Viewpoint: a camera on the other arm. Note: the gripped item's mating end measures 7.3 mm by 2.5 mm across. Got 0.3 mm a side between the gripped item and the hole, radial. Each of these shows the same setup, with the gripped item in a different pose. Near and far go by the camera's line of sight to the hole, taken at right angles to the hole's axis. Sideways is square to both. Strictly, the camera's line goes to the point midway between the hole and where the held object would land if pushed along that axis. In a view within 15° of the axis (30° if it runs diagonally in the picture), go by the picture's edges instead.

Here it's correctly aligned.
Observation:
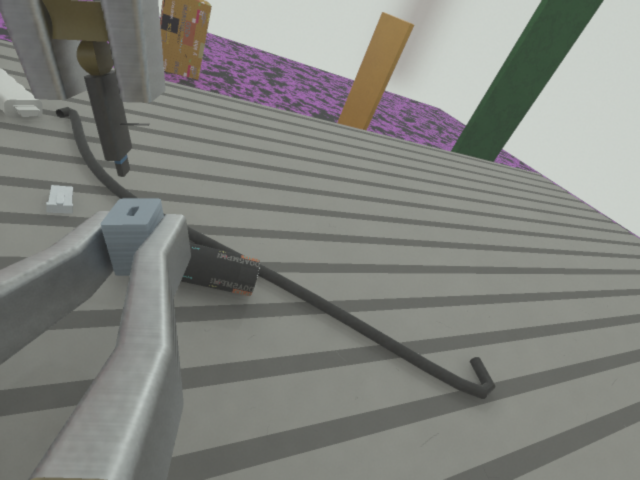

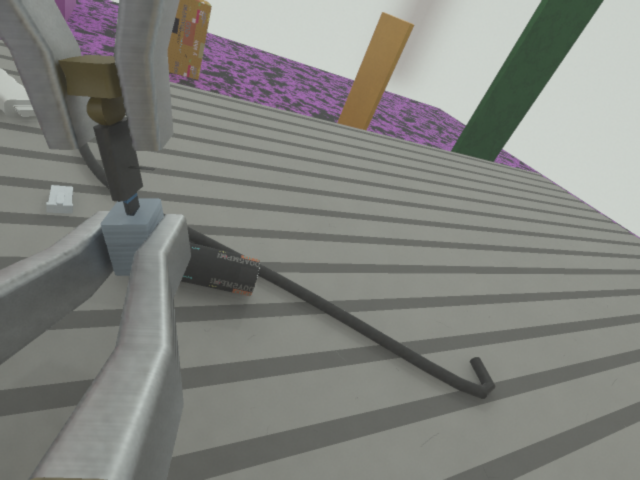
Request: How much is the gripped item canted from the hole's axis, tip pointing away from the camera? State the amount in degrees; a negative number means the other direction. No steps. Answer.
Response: 0
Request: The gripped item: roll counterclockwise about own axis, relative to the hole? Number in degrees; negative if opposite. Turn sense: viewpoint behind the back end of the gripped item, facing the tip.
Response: -12
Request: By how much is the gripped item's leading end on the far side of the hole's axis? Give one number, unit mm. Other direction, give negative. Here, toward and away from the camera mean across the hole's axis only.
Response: 0

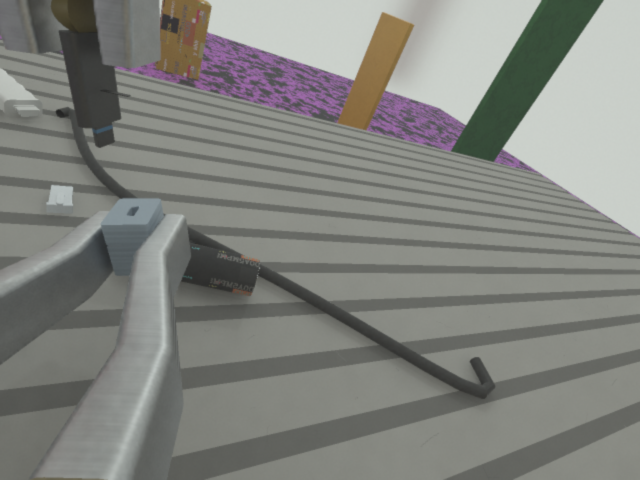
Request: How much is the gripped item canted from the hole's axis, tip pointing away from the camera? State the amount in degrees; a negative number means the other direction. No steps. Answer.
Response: +3
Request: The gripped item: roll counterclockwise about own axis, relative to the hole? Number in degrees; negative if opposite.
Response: -21
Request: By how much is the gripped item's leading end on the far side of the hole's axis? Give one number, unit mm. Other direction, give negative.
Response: -3

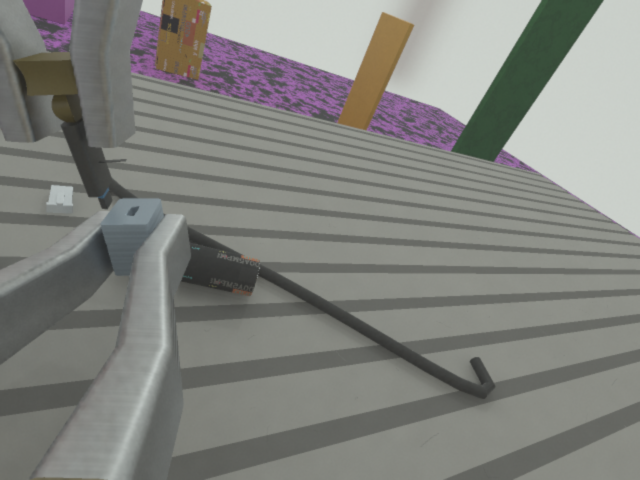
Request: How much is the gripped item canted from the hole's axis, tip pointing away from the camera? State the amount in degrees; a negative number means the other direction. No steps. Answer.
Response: +1
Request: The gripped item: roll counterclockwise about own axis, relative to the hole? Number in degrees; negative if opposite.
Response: +4
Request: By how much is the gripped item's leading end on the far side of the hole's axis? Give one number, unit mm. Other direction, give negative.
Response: +8
